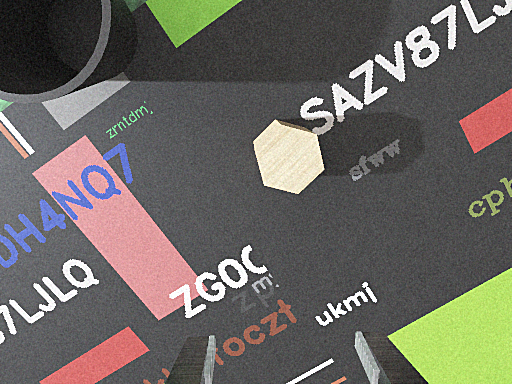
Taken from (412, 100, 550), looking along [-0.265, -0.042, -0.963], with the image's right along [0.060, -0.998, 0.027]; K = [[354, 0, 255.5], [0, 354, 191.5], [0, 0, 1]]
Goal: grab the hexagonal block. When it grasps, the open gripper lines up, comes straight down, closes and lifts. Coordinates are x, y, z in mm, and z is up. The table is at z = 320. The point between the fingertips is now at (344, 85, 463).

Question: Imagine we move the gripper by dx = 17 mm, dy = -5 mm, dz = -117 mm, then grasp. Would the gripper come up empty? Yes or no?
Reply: Yes

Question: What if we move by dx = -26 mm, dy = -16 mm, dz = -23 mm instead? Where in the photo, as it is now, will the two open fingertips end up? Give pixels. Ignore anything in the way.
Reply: (262, 361) and (370, 358)

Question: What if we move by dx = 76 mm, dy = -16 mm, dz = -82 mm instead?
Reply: (270, 78) and (357, 77)

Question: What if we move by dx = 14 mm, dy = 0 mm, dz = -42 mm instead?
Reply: (226, 240) and (328, 238)
